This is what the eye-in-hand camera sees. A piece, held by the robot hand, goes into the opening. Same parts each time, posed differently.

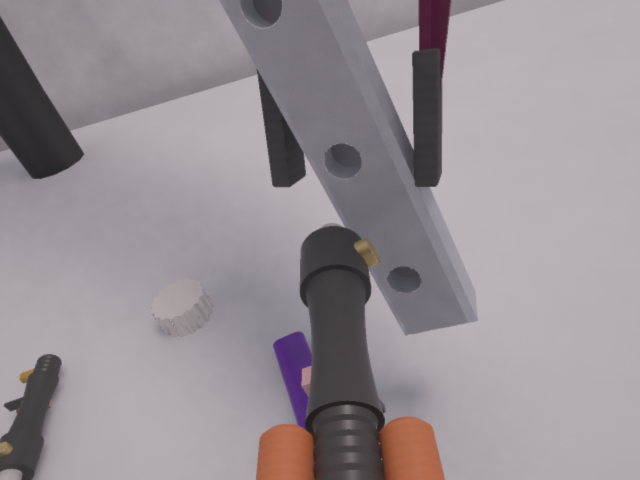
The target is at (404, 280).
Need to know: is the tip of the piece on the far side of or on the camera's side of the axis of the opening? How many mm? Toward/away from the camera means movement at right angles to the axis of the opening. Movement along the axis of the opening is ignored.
11.0 mm to the camera's side
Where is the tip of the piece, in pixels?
(331, 234)
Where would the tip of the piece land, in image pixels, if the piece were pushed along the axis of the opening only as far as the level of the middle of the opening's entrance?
(333, 230)
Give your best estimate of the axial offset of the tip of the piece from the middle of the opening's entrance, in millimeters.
2.3

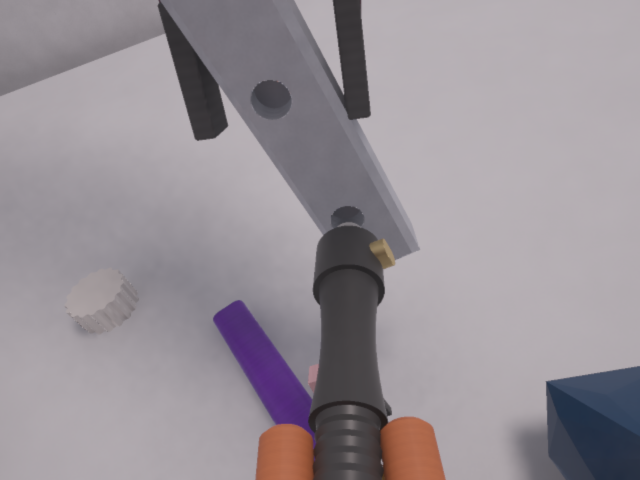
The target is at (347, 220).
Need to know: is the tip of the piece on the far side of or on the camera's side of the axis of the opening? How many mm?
0.5 mm to the far side
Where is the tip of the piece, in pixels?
(348, 234)
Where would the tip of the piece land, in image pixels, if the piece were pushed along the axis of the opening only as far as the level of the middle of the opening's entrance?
(347, 221)
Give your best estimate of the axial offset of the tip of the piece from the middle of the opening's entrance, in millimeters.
5.8

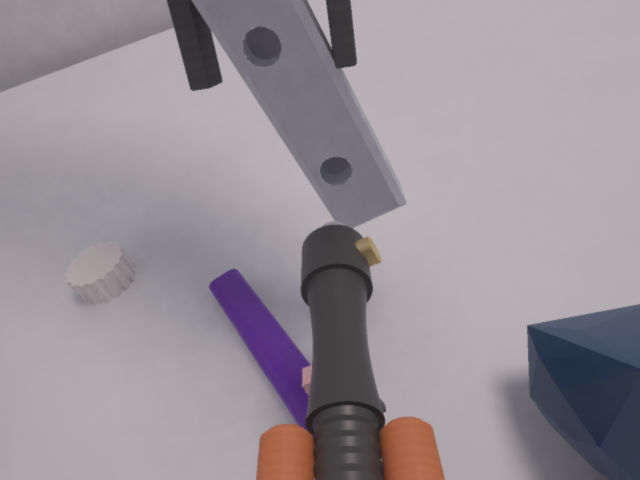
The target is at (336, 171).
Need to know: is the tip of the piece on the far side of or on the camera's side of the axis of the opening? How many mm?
8.5 mm to the far side
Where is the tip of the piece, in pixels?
(333, 232)
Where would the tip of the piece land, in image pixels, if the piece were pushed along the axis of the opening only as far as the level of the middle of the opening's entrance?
(330, 196)
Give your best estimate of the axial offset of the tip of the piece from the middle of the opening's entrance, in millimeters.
19.1
